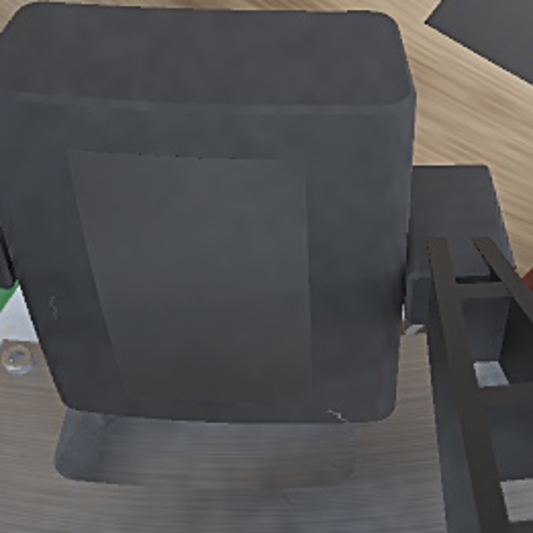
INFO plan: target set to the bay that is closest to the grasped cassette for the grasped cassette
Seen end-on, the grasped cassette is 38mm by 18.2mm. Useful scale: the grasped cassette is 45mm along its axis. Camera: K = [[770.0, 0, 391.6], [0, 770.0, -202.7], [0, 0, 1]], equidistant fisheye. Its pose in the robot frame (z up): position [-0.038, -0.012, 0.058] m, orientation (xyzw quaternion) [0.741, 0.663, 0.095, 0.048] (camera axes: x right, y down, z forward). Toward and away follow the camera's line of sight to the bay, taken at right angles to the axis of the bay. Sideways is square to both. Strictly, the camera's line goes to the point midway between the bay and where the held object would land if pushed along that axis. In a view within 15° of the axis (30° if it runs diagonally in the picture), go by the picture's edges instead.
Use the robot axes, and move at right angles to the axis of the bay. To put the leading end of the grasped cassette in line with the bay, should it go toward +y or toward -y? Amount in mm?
-y, 7 mm
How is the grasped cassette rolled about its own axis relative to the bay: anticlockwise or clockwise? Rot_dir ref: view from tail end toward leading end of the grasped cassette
Anticlockwise
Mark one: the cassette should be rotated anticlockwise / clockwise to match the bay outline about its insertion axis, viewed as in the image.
clockwise
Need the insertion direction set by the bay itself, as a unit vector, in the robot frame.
[1.00, 0.00, 0.00]
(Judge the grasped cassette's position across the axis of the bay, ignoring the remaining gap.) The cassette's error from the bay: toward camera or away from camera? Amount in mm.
Toward camera, 4 mm.
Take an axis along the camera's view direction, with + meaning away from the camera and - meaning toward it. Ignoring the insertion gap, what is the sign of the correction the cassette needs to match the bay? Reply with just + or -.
+
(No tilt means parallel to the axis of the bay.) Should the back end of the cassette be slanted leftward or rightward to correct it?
It should be slanted leftward.
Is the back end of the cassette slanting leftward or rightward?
It slants rightward.
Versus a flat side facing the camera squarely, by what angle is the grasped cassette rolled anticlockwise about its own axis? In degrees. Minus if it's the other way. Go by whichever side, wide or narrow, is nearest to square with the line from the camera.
-9
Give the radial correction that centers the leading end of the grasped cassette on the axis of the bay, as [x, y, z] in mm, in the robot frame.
[0.0, -7.3, -0.8]
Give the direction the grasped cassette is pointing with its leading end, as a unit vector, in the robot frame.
[0.99, -0.14, 0.02]
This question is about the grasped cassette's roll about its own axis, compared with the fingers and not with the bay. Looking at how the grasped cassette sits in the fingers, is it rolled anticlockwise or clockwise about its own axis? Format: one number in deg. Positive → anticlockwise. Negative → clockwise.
3
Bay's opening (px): (202, 427)
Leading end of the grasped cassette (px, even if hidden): (227, 365)
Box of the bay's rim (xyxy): [48, 365, 356, 484]
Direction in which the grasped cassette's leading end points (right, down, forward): [-0.04, 0.98, 0.18]
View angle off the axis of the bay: 35 deg
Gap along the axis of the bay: 16 mm
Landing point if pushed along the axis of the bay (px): (256, 432)
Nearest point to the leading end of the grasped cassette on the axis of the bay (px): (168, 360)
